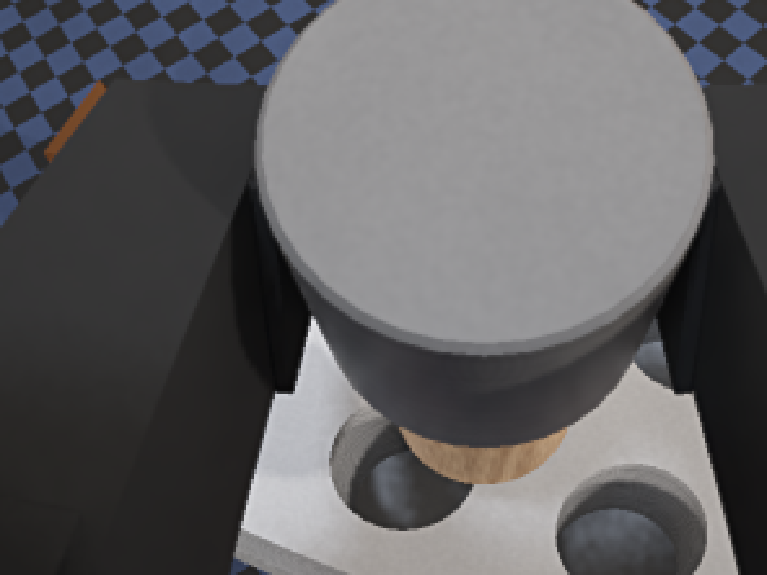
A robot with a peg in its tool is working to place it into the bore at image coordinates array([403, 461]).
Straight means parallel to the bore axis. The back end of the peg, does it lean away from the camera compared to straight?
No

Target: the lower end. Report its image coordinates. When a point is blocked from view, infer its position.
(484, 403)

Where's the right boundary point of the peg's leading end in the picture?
(552, 390)

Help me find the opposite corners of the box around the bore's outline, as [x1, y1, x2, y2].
[329, 395, 477, 530]

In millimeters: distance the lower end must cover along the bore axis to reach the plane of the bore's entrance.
24.8 mm

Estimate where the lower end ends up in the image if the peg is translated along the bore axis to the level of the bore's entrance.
(487, 461)

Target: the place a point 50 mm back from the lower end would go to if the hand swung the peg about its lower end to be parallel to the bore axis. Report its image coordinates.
(470, 179)

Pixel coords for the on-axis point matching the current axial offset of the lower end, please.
(384, 403)
